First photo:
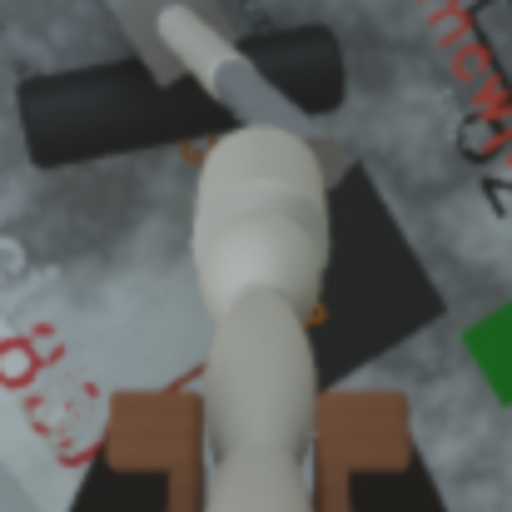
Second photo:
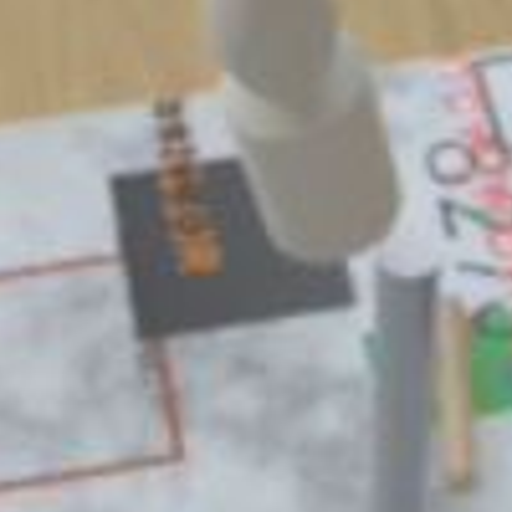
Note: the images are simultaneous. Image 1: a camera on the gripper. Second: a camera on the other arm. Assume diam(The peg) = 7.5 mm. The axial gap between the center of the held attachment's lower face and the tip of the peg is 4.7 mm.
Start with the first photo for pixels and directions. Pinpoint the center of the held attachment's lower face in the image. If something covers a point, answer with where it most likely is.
(261, 184)
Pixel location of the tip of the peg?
(317, 164)
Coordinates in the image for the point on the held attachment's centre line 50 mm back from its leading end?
(259, 372)
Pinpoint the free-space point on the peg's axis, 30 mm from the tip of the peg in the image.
(380, 226)
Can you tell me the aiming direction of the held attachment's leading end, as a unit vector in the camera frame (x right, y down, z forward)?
[-0.02, -0.40, 0.92]
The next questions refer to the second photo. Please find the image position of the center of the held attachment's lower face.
(335, 208)
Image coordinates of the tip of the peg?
(408, 249)
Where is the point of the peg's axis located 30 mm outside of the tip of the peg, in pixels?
(417, 38)
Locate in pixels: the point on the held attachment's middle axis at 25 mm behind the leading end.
(278, 39)
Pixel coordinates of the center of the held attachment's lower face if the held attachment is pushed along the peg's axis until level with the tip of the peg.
(335, 238)
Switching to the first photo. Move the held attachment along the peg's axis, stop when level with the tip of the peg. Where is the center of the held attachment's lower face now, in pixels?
(254, 175)
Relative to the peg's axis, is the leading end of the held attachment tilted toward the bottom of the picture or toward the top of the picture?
Up
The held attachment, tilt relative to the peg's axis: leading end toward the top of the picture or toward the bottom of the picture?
Up
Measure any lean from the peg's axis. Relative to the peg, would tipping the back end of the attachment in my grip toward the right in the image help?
Yes
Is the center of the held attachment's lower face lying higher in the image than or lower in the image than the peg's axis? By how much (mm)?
Lower, 1.0 mm
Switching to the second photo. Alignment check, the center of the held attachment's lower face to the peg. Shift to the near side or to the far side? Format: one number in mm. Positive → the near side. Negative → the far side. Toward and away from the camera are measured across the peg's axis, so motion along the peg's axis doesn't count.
1.6
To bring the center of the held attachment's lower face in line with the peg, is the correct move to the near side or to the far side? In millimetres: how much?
Near side, 1.6 mm
